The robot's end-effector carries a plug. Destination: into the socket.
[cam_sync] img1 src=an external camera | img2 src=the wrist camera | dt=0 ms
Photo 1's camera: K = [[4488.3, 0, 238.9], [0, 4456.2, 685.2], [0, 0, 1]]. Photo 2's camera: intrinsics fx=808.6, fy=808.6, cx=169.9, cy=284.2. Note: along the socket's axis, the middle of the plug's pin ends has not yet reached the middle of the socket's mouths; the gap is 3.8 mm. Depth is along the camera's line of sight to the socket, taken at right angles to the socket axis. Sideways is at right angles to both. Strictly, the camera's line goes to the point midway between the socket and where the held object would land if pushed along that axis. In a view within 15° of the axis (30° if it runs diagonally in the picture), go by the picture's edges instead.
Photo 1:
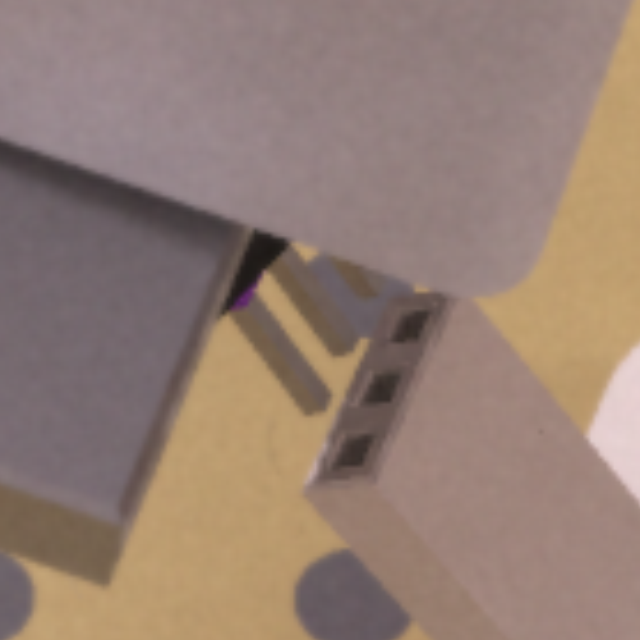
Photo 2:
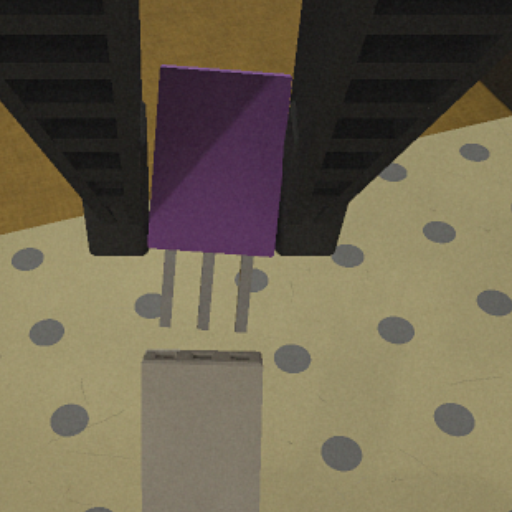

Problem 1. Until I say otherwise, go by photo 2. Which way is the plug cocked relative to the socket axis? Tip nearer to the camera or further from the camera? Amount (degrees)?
0°
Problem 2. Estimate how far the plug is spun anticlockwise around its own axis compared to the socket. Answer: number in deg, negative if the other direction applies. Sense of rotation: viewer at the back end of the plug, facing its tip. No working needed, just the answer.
4
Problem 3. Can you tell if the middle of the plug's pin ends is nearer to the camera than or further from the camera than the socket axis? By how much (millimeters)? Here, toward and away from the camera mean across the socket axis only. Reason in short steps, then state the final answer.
Photo 2: tip at [202, 328], socket at [202, 355]
Photo 1: tip at [346, 347], socket at [379, 385]
Let g be the gap along the axis, d the offset away from photo 2's camera, and s the offset to the right in photo 2
s ≈ 0.0 mm
In photo 2 it looks 3.6 mm out along the axis: 0.96 g + 0.28 d = 3.6
In photo 1 it looks 0.0 mm across the axis (right is positive): -0.68 d + 0.74 s = 0.0
Solving: g = 3.8 mm, d = 0.0 mm
So: 0.0 mm
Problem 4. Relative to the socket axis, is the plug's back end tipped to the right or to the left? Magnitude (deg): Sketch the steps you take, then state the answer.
Tip at [202, 328]
30 mm back along its center line: [222, 100]
If it were straight, that would be at [204, 99]
The difference has a component of 17.4 px to the right
At about 7.89 px/mm, that's 17.4 / 7.89 = 2.2 mm
Its back end leans asin(2.2 / 30) = 4° that way, so its tip points to the left
So: Right, 4°
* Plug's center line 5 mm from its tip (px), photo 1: [304, 291]
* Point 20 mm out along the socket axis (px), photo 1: [200, 175]
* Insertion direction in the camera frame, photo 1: [0.55, 0.59, 0.58]
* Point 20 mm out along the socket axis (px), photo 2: [203, 207]
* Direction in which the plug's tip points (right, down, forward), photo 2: [-0.07, 0.98, 0.21]
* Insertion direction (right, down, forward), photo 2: [0.00, 0.98, 0.20]
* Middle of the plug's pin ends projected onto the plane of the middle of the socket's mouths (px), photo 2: [202, 355]
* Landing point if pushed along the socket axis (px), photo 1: [379, 385]
